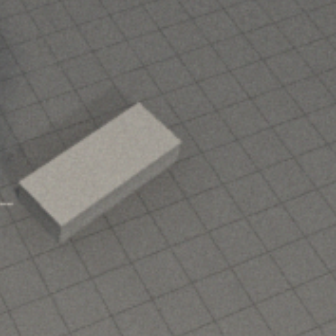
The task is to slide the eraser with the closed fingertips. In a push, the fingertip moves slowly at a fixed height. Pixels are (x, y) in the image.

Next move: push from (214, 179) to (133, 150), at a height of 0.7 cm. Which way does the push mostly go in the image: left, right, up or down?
left

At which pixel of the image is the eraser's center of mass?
(100, 171)

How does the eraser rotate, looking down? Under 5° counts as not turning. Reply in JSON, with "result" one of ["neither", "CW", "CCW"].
{"result": "CCW"}
